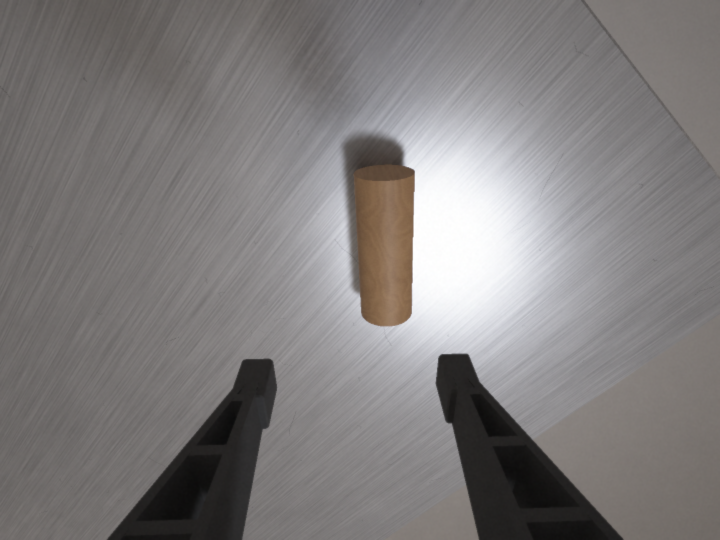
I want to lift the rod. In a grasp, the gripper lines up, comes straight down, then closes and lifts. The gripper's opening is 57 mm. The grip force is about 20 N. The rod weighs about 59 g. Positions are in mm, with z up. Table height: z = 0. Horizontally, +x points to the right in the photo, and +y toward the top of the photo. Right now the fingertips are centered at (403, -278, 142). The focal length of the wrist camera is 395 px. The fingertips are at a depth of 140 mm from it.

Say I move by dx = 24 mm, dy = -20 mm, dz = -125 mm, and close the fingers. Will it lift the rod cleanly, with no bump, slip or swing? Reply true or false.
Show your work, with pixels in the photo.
Open fingertips: (346, 261) and (432, 259)
Their height above the table: 17 mm
Way in: clear.
The fingers overlap it by 19 mm from their tips.
Width at the pads: 35 mm
Once gripped, the pads press on it head-on.
Weight: about 59 g
Center of mass: (385, 248), 10 mm horizontally from the middle of where it's gripped
The pads can hold that.
Answer: true

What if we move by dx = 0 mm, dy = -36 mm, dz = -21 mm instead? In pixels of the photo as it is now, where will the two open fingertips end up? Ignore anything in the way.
(291, 402) and (419, 398)

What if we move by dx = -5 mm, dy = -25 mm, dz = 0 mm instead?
(268, 423) and (417, 418)

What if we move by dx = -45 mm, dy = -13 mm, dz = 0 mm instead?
(155, 403) and (311, 399)

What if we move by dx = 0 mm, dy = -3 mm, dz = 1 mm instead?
(275, 384) and (436, 379)

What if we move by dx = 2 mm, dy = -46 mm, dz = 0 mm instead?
(293, 458) and (432, 454)

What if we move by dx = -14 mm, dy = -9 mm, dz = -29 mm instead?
(255, 341) and (388, 337)

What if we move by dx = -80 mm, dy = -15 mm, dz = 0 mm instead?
(59, 409) and (215, 404)
